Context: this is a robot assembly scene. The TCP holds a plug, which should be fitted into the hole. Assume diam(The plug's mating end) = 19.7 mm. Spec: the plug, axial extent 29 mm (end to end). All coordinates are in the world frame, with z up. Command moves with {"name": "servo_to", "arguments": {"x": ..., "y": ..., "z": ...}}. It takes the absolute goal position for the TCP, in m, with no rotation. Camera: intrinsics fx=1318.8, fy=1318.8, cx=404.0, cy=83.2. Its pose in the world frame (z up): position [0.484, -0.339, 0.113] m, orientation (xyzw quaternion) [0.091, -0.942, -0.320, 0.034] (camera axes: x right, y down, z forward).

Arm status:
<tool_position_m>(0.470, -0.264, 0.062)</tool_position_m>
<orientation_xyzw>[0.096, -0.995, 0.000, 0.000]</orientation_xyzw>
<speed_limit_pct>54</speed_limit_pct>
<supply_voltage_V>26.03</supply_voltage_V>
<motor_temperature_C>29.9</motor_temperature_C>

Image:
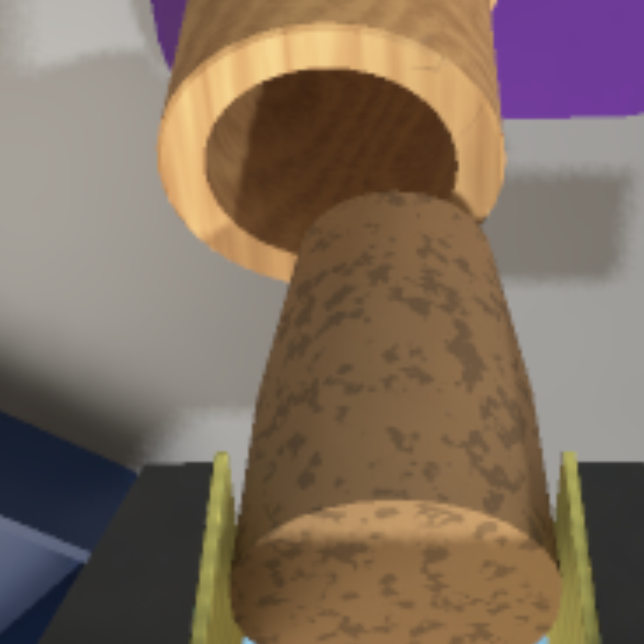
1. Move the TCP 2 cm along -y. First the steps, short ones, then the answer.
Now at (0.470, -0.264, 0.062)
Move by (0.000, -0.020, 0.000)
x: 0.470 + 0.000 = 0.470
y: -0.264 - 0.020 = -0.284
z: 0.062 + 0.000 = 0.062
Answer: {"name": "servo_to", "arguments": {"x": 0.470, "y": -0.284, "z": 0.062}}
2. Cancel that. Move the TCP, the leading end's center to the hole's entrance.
{"name": "servo_to", "arguments": {"x": 0.476, "y": -0.270, "z": 0.058}}
